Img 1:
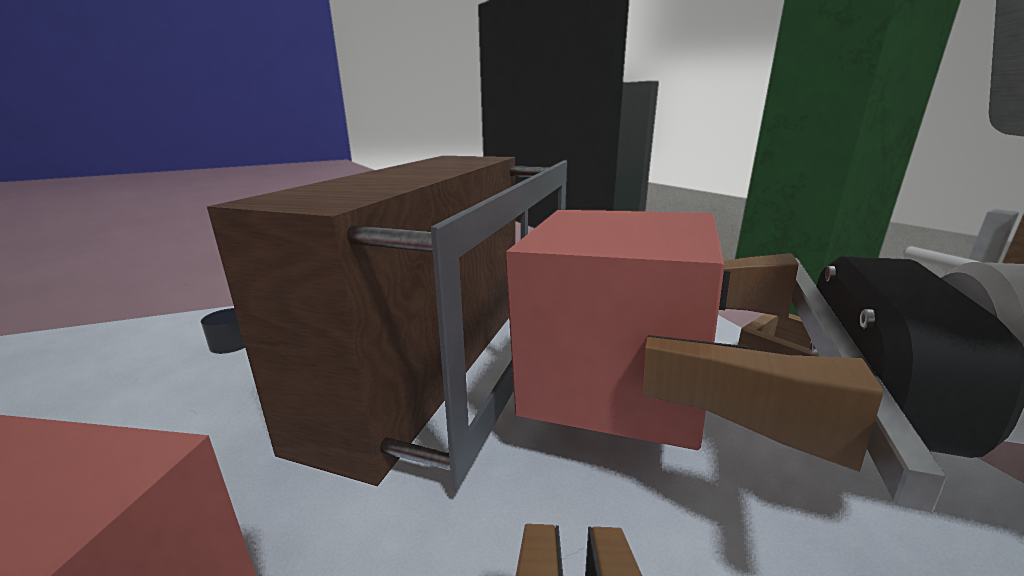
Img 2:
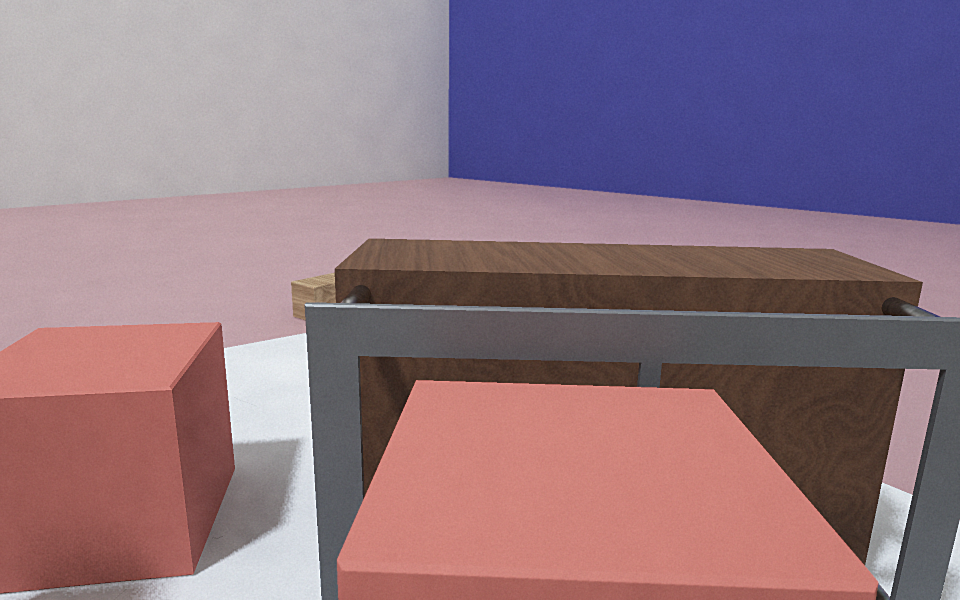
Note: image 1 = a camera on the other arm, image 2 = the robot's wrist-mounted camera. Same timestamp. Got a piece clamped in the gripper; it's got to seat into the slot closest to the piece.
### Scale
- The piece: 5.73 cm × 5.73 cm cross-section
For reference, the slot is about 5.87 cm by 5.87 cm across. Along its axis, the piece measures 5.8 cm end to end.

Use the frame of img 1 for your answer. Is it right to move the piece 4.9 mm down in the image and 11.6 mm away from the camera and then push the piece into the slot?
No. That move goes the wrong way. Swing the piece's back end 2.6° away from the camera, pivoting on its leading end. Move the piece 4.9 mm down in the image and 11.6 mm towards the camera. Then push it straight in.
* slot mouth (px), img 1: (499, 312)
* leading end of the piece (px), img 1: (537, 303)
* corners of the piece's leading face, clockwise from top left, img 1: (504, 253), (555, 211), (558, 336), (515, 412)
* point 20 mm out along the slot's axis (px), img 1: (555, 320)
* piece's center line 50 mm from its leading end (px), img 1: (682, 317)
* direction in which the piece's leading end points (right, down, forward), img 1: [-0.94, -0.08, 0.34]
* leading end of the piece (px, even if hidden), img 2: (557, 516)
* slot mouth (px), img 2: (496, 485)
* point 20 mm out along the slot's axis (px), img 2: (496, 543)
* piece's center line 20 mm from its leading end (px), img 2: (565, 580)
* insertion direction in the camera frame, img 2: [0.01, -0.26, 0.97]
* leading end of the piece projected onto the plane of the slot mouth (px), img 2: (553, 489)
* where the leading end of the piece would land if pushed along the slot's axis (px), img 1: (511, 300)
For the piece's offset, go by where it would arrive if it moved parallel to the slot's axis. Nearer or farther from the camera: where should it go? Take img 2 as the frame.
nearer
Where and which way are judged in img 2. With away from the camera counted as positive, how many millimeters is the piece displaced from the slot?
1.9 mm
